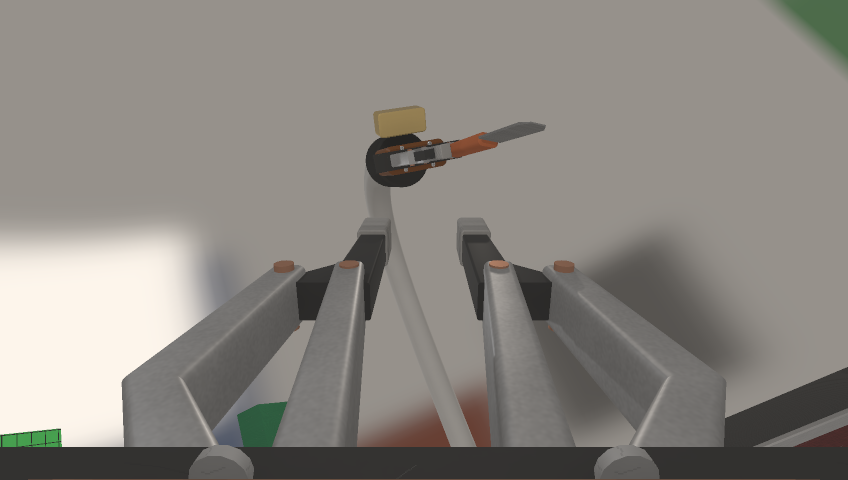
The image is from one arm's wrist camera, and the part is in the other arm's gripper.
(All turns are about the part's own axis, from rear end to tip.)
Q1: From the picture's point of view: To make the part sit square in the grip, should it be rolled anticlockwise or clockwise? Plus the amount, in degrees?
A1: 20° anticlockwise
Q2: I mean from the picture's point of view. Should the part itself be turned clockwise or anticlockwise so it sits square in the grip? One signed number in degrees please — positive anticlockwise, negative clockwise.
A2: 20
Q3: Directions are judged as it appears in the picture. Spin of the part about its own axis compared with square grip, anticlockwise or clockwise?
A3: clockwise
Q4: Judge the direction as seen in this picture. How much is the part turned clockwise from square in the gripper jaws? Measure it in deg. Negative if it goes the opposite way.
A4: 20
